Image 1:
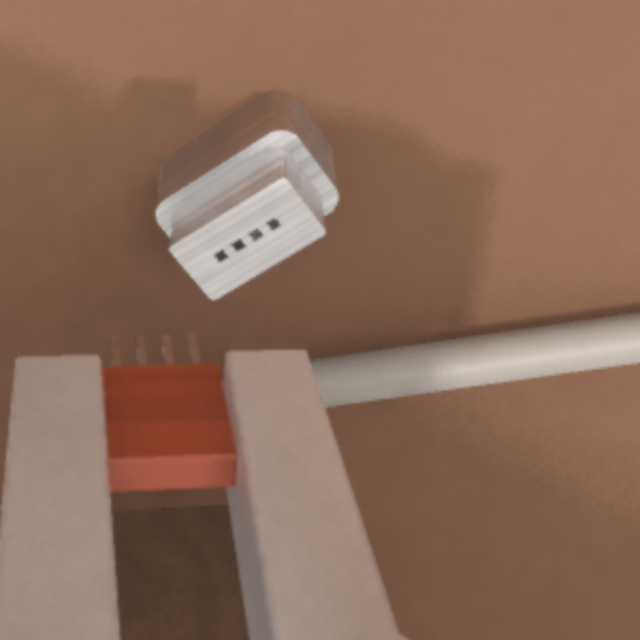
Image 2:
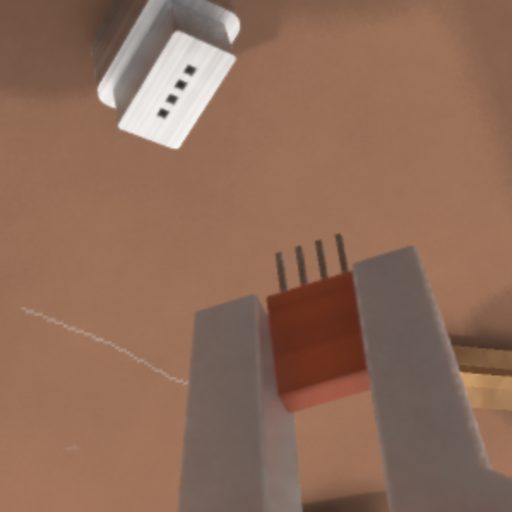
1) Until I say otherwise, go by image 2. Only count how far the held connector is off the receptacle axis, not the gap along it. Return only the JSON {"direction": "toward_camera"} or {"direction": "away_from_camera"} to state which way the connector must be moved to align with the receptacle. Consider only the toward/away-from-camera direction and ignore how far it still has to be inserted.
{"direction": "toward_camera"}
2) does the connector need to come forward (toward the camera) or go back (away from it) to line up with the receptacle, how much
forward, 4.9 mm
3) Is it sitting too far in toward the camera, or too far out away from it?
Too far out away from it
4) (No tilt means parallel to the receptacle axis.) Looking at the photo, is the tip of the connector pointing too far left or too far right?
It's pointing too far right.
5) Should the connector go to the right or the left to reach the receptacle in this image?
The left
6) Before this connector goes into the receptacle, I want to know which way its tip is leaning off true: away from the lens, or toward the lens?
Toward the lens
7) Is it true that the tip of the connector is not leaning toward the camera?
No
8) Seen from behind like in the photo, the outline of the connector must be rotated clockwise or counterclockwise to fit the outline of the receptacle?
counterclockwise
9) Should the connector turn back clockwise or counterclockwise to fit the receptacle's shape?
counterclockwise
